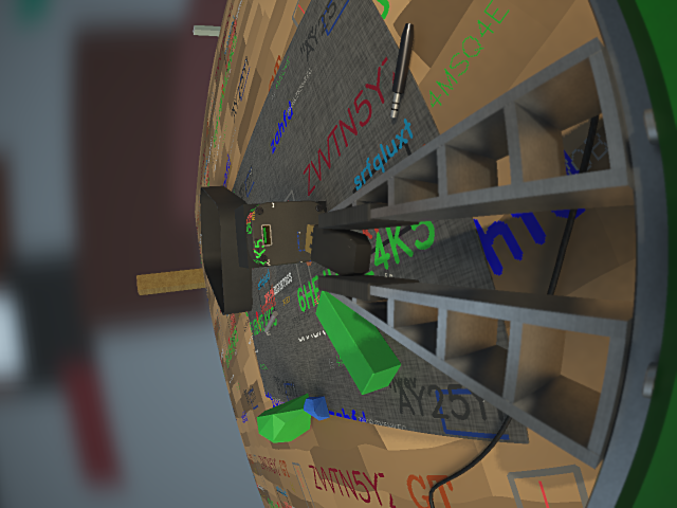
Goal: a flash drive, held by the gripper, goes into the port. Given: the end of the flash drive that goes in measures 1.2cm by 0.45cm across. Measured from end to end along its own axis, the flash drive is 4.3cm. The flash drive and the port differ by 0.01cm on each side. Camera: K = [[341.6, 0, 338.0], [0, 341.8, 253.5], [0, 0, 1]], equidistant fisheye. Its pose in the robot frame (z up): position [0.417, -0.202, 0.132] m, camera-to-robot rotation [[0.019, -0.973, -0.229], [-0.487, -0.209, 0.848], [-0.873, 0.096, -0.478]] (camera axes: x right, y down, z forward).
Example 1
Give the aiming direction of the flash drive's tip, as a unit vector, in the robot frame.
[0.00, 1.00, 0.00]
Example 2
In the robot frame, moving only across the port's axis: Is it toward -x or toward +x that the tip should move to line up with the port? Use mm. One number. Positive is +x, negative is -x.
4.1
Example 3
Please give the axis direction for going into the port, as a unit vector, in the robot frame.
[-0.20, 0.98, 0.00]
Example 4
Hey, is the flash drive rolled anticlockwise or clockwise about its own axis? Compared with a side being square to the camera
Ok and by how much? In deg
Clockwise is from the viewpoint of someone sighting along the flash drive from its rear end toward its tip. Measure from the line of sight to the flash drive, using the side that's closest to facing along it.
19° anticlockwise
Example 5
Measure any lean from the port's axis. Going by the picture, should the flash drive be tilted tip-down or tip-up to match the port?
tip-down
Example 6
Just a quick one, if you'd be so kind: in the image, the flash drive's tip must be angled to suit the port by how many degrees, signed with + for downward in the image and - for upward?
+12°
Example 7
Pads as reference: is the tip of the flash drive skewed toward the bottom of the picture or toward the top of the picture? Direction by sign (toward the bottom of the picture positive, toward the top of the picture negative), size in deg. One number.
-12
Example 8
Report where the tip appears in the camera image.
(310, 237)
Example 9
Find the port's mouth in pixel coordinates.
(266, 235)
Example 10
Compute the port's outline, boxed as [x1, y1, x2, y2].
[262, 225, 271, 245]
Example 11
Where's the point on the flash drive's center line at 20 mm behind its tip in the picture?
(331, 246)
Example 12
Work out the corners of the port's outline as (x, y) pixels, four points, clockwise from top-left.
(262, 225), (269, 225), (271, 244), (264, 245)
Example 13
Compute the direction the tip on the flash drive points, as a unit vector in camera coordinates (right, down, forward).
[-0.49, -0.21, 0.85]
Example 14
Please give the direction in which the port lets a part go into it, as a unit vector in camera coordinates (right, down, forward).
[-0.48, -0.01, 0.88]
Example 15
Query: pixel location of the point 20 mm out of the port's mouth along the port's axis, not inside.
(276, 233)
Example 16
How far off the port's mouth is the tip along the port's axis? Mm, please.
68.9 mm
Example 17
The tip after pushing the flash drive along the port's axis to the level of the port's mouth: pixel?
(266, 241)
